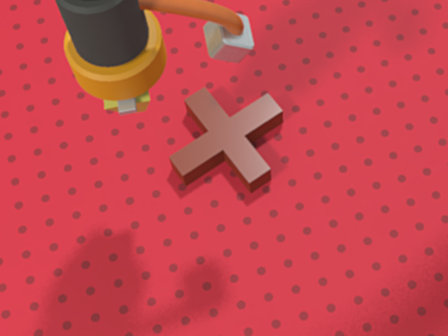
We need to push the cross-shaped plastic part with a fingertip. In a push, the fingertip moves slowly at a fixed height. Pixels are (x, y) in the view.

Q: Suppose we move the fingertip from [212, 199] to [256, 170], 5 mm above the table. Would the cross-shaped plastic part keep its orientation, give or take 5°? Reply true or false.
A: false
